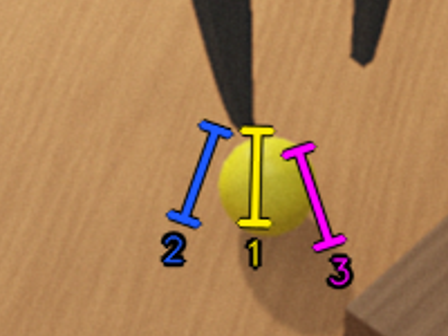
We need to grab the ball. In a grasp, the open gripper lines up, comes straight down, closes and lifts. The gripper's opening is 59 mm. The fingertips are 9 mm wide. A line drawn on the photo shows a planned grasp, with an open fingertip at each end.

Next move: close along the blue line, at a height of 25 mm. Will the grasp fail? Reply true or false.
true
